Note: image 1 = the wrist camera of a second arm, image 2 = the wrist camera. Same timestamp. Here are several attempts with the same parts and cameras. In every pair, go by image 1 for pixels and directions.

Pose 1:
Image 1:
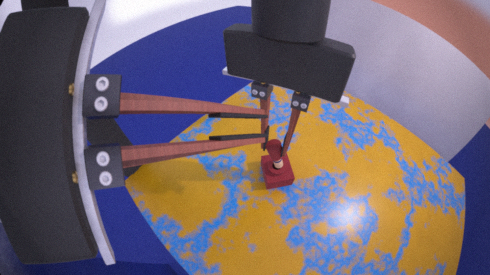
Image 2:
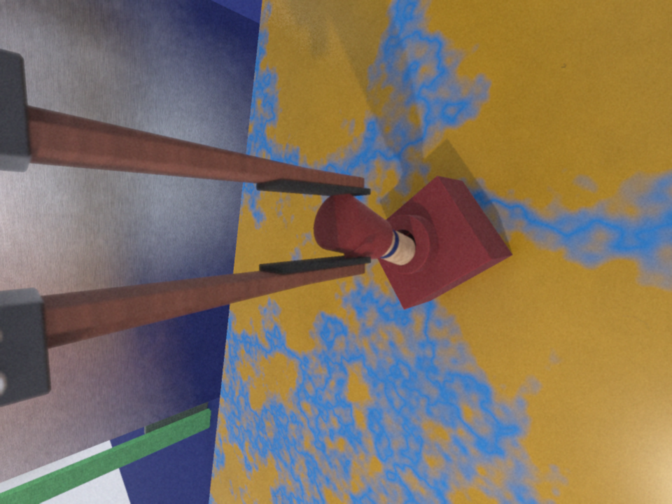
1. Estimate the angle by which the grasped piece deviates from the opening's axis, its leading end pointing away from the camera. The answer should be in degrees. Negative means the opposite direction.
-3
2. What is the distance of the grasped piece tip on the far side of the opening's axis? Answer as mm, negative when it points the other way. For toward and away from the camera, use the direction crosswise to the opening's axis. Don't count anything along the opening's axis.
1.3
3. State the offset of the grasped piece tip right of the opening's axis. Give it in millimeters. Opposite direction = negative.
3.1
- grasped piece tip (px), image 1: (278, 164)
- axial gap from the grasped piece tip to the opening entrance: 2.1 mm

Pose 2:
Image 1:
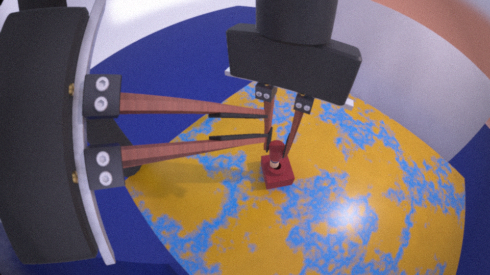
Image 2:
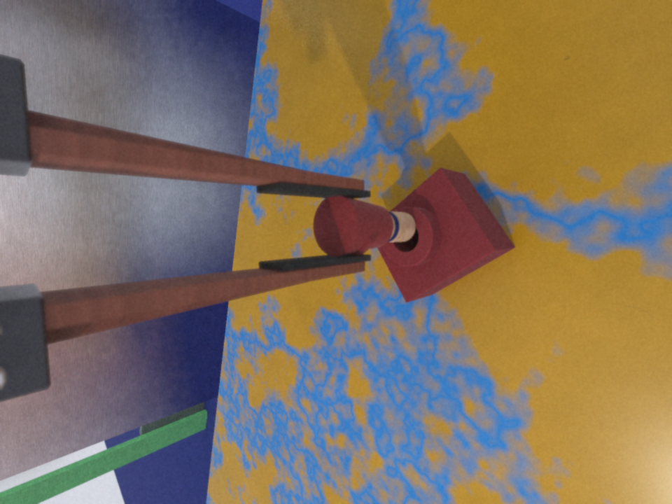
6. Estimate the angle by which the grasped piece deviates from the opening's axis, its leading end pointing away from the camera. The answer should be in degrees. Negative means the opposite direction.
-2
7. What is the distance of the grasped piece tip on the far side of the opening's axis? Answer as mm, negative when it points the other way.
0.7
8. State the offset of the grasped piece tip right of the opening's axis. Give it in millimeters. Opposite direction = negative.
-4.7
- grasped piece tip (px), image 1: (274, 164)
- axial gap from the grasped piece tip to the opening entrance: 1.4 mm
